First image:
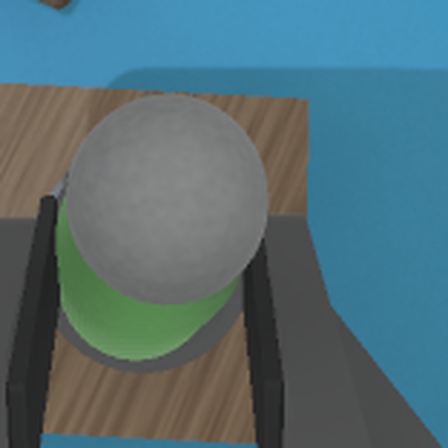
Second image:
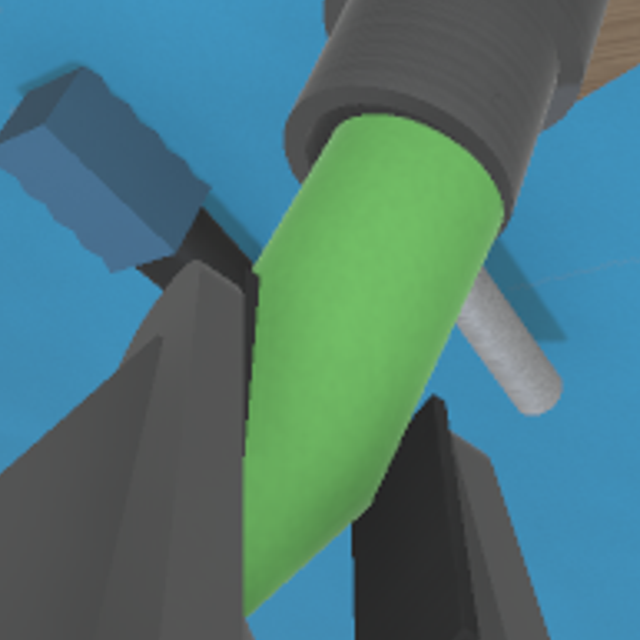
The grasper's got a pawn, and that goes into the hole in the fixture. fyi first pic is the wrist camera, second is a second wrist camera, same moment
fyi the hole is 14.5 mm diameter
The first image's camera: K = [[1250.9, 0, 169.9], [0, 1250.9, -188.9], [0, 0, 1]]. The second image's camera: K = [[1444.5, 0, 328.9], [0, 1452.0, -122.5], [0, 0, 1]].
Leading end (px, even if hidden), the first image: (136, 275)
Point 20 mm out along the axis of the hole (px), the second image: (297, 405)
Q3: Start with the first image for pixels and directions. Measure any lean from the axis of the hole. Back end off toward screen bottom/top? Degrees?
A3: Toward screen top, 6°
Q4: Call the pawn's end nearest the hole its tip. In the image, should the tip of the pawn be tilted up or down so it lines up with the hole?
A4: up
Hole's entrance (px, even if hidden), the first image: (145, 246)
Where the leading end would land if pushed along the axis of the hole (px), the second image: (421, 167)
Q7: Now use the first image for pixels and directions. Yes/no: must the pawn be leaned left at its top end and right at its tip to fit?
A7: yes
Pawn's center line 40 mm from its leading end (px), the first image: (170, 190)
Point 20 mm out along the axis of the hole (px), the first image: (146, 236)
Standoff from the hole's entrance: 0.001 m
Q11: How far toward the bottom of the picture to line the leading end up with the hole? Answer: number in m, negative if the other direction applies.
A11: -0.002
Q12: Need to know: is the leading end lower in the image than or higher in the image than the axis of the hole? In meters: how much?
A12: Lower, 0.002 m
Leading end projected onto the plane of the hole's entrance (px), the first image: (136, 275)
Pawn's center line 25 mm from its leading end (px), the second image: (256, 481)
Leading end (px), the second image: (417, 176)
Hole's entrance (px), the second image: (395, 173)
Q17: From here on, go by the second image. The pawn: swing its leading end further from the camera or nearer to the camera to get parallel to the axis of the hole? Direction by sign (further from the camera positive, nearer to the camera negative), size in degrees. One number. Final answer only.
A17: +5
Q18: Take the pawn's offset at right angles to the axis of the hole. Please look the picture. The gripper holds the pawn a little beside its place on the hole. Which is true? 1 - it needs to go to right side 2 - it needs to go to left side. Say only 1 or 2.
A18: 2
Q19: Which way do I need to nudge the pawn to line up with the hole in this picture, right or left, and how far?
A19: Left, 2 mm
